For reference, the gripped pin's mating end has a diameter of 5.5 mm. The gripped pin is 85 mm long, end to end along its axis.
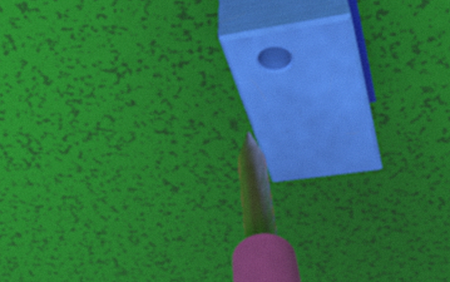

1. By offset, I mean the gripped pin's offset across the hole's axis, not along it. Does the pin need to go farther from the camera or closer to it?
Farther from the camera, by 5 mm.
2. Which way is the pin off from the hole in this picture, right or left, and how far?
Left, 7 mm
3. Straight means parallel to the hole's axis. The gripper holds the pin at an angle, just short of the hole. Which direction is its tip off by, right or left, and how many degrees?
Left, 4 degrees
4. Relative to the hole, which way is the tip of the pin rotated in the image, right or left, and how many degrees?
Left, 4 degrees
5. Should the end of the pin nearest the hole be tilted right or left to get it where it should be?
right
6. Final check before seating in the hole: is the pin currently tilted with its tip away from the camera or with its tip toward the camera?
It is tilted with its tip 17° away from the camera.
